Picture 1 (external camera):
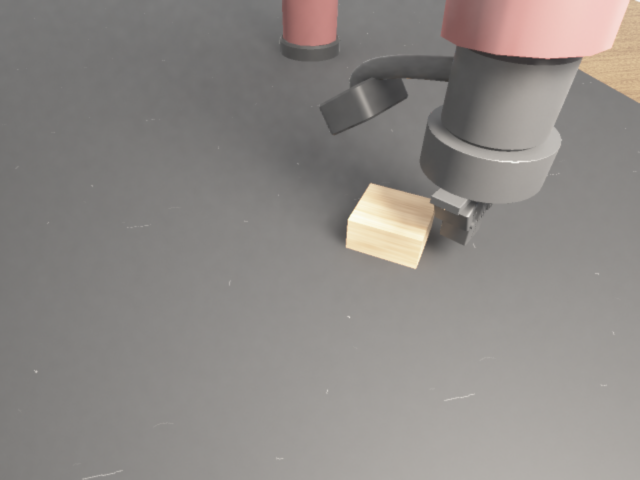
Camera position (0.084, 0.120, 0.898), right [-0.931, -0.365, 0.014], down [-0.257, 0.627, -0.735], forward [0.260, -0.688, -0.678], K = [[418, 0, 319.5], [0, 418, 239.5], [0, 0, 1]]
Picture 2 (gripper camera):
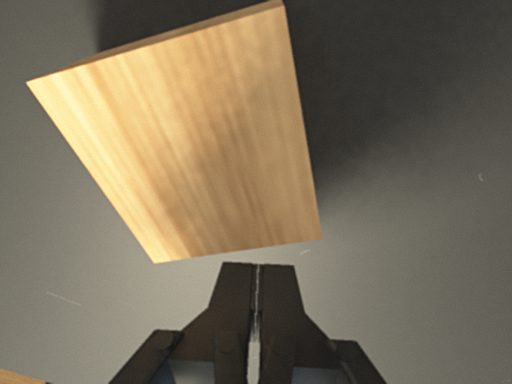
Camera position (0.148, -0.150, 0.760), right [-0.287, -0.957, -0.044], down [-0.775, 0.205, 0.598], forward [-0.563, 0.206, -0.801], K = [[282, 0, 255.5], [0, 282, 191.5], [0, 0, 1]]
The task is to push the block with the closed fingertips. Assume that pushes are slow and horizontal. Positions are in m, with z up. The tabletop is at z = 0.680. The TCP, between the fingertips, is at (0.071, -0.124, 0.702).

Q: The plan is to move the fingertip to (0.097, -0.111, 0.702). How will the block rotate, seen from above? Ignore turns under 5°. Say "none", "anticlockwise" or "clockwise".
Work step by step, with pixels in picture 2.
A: The push goes from (257, 281) to (187, 234).
In picture 2, it goes mostly left.
The center of mass is at (209, 146). Projected to the push's height, it's at (203, 163).
The push's line passes below the center of mass.
Pushing left, below the center of mass, turns it clockwise.
Answer: clockwise

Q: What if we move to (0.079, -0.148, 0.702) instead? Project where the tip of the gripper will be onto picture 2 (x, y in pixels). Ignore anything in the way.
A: (324, 255)

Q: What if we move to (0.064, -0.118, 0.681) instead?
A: (248, 250)
